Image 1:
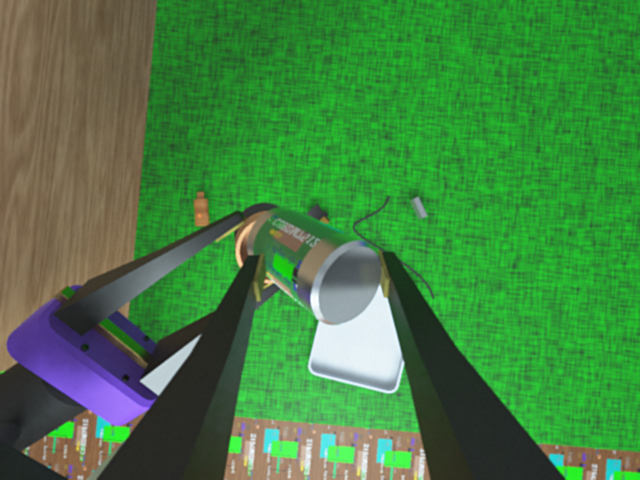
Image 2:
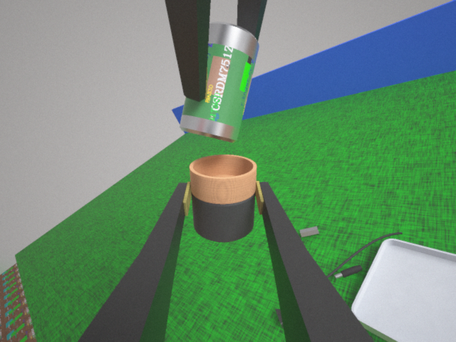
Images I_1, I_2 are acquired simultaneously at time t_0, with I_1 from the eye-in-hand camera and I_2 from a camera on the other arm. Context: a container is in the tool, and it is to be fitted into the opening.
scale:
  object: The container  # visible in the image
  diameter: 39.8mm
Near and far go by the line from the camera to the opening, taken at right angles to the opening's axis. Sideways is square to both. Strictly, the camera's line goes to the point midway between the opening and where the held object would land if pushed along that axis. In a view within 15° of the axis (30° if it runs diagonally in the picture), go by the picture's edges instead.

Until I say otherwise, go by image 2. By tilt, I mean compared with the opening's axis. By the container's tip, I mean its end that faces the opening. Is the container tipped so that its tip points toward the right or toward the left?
Its tip points toward the left.
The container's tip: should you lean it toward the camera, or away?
away
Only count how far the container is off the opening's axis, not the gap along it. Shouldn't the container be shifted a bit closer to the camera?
Yes
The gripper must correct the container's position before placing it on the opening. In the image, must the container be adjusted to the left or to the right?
To the right
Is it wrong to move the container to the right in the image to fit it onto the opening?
No
